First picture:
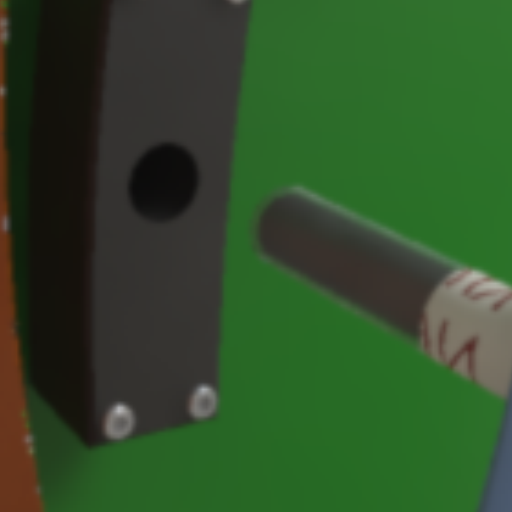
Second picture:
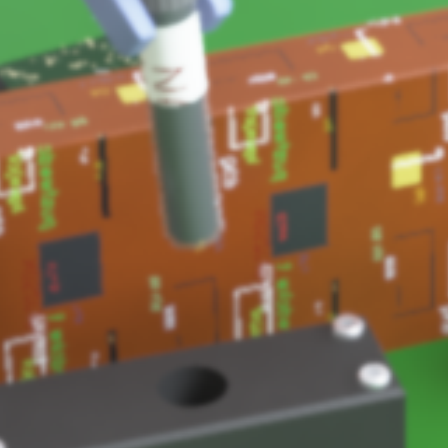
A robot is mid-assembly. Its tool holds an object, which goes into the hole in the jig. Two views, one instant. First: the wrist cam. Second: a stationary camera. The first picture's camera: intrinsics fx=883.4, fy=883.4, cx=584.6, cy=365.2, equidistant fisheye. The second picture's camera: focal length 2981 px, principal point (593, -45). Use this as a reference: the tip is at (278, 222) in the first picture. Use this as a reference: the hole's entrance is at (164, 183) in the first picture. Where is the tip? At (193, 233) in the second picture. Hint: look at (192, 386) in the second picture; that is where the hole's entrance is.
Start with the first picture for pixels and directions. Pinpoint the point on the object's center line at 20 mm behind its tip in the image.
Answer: (366, 268)
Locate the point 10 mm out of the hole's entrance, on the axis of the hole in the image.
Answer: (189, 194)
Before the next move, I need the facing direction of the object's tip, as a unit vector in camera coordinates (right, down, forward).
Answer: [-0.80, -0.41, 0.43]
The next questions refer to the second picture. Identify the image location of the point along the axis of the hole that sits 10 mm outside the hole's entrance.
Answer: (191, 347)
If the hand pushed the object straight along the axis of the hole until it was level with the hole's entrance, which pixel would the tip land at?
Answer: (199, 385)
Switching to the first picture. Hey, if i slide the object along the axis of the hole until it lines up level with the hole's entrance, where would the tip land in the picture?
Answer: (165, 175)
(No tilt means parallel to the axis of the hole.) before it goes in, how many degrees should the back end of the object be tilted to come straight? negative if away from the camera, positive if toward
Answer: +5°
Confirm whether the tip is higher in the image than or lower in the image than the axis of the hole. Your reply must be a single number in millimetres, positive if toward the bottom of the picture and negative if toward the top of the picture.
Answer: -1
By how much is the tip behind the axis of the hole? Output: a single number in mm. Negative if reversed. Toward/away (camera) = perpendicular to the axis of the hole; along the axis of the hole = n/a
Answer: -1
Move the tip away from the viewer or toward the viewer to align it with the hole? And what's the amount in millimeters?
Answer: Away, 1 mm
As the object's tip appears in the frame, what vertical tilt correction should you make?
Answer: Tip tilted down
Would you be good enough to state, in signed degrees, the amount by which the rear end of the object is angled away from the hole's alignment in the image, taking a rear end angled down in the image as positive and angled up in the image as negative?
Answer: +3°
